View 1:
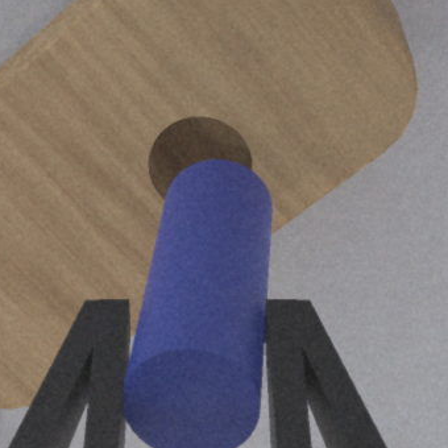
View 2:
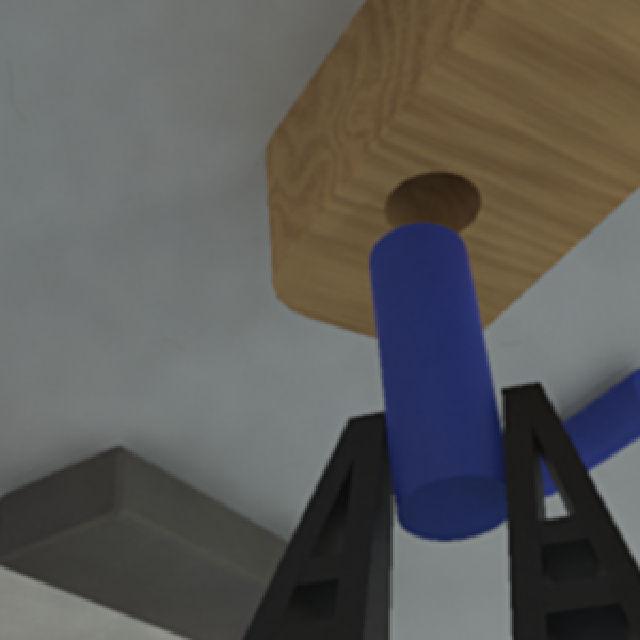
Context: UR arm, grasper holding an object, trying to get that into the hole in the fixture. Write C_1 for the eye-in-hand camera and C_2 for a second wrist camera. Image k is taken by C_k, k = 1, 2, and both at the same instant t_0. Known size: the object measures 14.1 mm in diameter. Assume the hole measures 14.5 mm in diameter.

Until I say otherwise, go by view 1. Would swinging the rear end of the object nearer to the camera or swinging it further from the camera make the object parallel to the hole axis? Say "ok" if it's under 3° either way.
nearer
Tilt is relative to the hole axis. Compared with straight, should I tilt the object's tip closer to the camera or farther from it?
Farther from the camera.
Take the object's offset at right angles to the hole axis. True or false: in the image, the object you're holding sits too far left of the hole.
False
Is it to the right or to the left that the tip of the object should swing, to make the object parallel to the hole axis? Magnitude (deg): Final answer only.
0°
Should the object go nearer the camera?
Yes
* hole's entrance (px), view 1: [200, 166]
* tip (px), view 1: [218, 208]
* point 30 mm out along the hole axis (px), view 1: [183, 260]
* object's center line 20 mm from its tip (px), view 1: [206, 290]
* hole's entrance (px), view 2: [433, 207]
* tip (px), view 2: [418, 260]
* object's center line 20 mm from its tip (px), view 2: [435, 368]
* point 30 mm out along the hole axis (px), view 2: [461, 373]
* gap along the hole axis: 10.6 mm
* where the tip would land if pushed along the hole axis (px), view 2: [410, 205]
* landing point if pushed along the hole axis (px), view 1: [222, 178]
